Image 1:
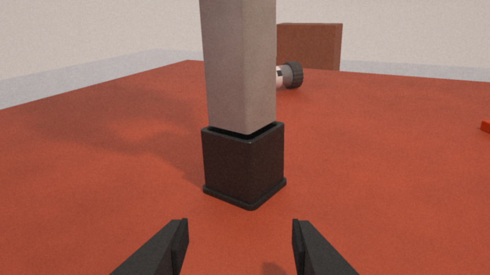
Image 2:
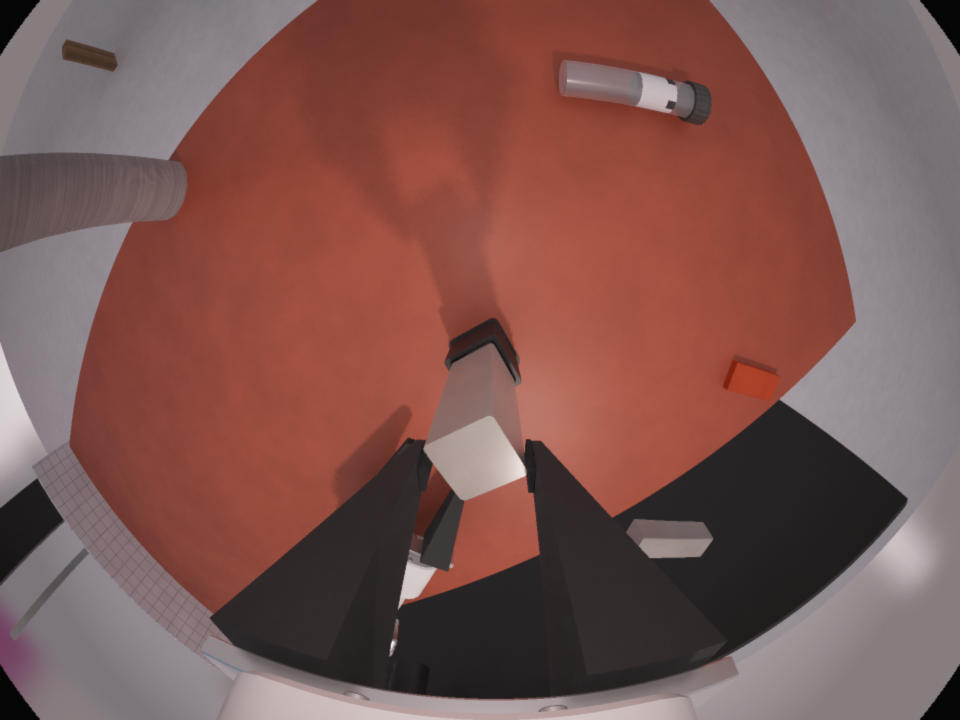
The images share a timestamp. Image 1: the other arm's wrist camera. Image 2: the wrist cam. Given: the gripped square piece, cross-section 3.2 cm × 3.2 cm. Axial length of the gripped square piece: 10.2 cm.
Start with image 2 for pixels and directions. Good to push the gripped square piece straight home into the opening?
Yes. It's lined up and straight, so slide it straight in.
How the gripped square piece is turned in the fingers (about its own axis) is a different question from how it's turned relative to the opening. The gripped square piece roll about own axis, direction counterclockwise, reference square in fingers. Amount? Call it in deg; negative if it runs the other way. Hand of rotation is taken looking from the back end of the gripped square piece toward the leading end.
29
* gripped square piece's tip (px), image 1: [242, 122]
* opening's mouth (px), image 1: [242, 126]
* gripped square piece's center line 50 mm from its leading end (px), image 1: [239, 40]
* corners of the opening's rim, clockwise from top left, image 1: [206, 129], [238, 114], [278, 123], [248, 140]
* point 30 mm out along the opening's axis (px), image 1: [241, 79]
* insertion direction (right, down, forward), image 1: [0.04, 0.92, 0.39]
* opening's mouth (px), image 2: [483, 372]
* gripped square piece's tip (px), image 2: [483, 373]
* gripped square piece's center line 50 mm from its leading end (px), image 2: [480, 406]
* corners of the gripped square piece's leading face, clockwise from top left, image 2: [450, 364], [492, 341], [515, 382], [474, 403]
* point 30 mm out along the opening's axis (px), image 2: [481, 389]
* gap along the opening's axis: 2.9 mm
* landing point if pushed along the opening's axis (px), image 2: [483, 372]
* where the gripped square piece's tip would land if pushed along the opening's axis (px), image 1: [242, 126]
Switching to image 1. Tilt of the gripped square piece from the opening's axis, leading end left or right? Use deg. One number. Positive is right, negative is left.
0
